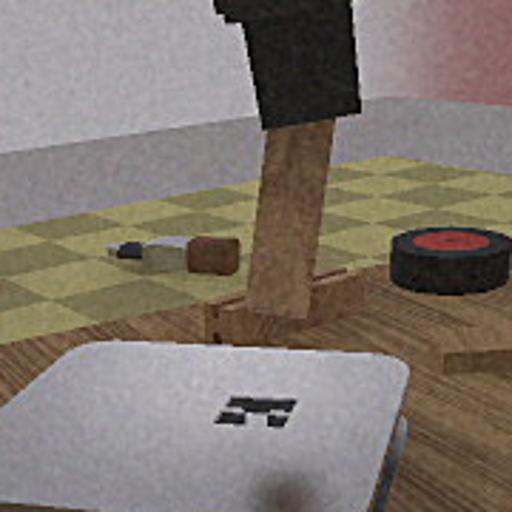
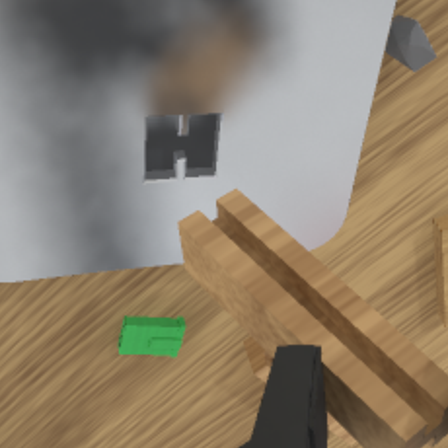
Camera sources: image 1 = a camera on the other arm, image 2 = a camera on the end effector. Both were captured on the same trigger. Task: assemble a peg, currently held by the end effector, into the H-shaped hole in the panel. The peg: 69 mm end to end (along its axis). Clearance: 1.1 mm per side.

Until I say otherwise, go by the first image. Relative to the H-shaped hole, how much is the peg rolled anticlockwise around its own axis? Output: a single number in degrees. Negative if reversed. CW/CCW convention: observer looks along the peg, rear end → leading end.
+12
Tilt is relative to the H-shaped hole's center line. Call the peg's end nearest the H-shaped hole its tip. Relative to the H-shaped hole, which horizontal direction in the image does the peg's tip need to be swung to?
Right
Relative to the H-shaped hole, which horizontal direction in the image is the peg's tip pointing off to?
Left
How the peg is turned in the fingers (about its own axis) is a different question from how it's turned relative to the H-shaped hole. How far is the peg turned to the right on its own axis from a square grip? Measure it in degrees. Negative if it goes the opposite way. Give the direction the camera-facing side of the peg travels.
-9
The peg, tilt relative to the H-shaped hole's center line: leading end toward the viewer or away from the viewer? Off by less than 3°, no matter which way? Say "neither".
toward
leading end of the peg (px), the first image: (276, 311)
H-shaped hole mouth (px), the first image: (256, 410)
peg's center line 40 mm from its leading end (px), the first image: (298, 146)
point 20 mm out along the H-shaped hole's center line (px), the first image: (253, 338)
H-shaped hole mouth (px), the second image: (182, 148)
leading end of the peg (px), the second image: (210, 229)
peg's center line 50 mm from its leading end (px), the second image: (361, 372)
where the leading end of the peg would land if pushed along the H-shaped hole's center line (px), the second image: (190, 167)
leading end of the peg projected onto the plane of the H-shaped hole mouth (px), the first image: (279, 408)
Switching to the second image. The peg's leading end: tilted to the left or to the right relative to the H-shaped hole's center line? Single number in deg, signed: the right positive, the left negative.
-23
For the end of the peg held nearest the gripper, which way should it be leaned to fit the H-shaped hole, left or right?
left
